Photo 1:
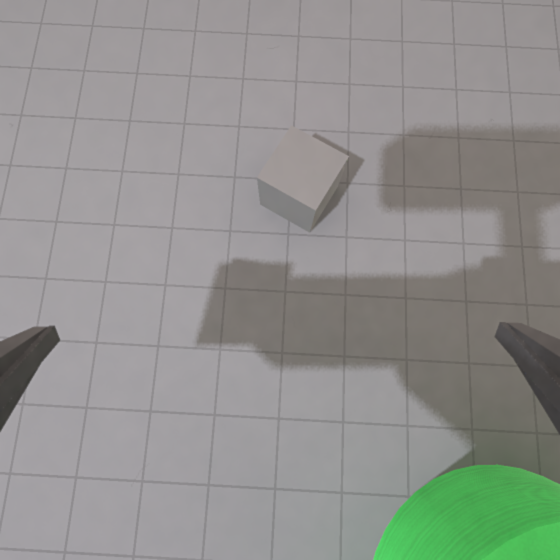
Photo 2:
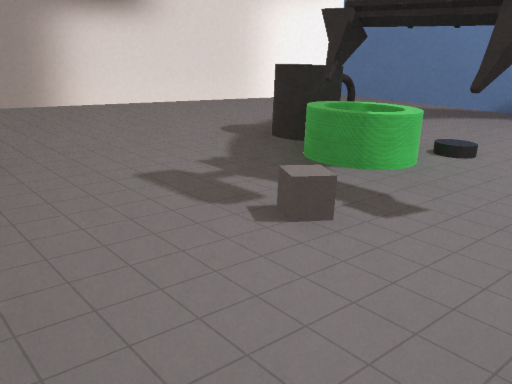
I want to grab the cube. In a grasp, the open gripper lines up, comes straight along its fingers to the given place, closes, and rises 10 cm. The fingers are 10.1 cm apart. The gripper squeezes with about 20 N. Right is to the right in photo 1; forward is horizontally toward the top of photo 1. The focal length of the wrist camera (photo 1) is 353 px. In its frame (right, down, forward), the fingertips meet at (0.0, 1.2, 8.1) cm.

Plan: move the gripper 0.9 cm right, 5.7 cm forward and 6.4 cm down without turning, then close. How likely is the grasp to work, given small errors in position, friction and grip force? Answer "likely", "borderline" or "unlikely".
unlikely

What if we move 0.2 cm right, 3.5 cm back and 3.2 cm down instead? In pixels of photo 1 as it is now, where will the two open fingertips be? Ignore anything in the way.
(116, 453) and (452, 450)
